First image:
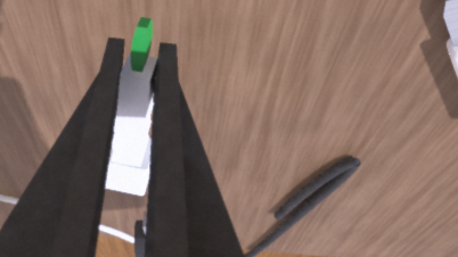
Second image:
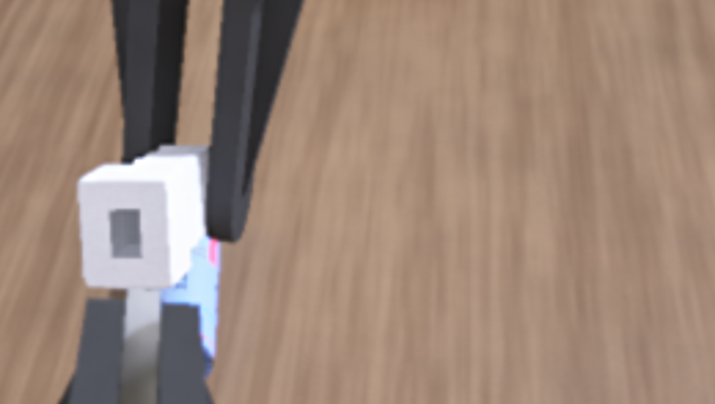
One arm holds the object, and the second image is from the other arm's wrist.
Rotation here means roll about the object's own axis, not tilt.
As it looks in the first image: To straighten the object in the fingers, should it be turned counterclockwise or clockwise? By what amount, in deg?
counterclockwise, 8°
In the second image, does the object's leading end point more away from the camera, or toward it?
toward
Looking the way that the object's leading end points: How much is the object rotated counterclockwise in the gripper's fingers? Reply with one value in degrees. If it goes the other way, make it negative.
-8
